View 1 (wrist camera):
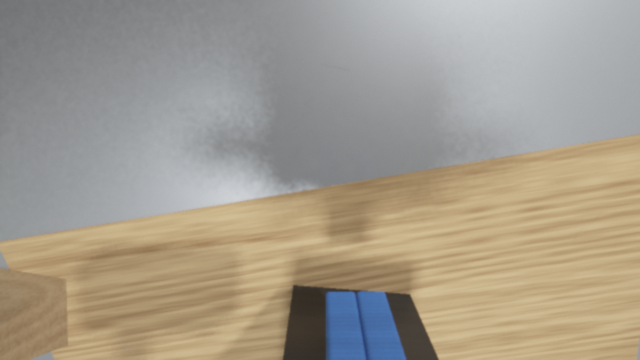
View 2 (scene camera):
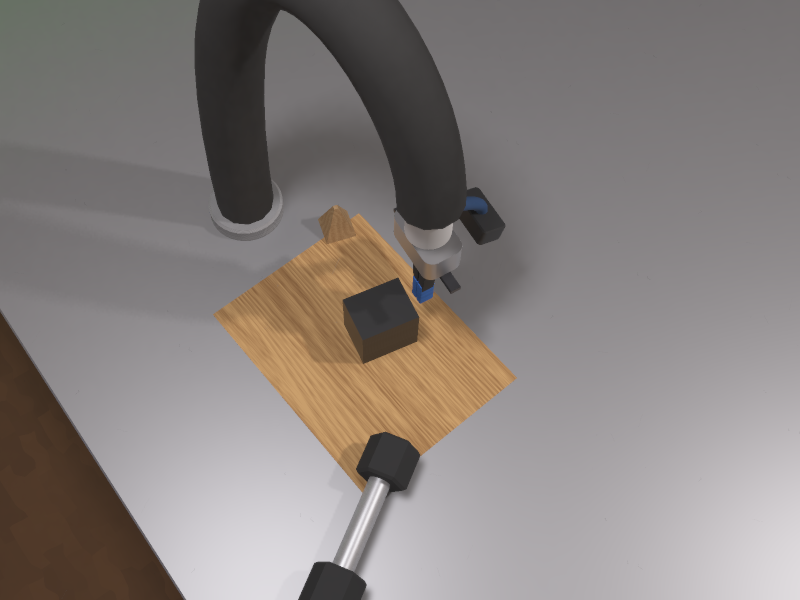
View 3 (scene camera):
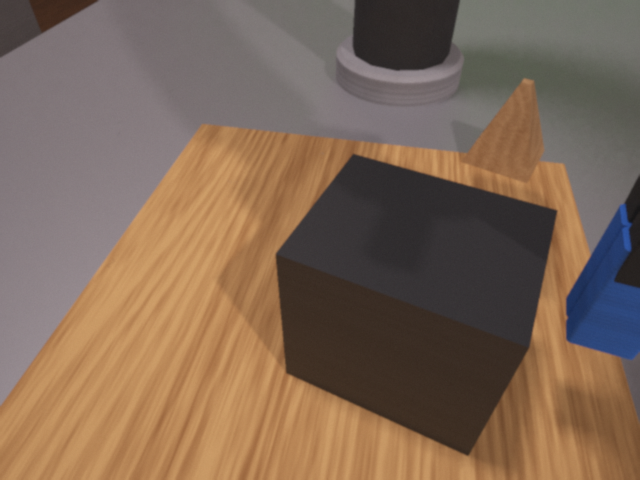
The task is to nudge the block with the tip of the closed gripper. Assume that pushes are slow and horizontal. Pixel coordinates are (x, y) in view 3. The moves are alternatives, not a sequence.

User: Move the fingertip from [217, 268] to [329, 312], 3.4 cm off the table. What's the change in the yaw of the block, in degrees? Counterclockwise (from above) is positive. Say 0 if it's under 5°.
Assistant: 14

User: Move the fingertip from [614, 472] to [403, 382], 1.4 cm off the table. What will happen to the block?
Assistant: It slides, and turns clockwise by about 20° (seen from above).

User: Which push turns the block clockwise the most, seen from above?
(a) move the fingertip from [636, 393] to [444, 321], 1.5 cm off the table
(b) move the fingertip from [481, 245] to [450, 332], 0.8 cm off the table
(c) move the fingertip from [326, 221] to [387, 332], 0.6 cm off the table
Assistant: (b)

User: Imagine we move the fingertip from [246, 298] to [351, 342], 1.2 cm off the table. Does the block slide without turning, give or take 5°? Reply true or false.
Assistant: false

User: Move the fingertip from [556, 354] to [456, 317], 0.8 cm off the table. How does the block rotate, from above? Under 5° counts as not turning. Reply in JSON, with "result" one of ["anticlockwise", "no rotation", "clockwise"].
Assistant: {"result": "anticlockwise"}
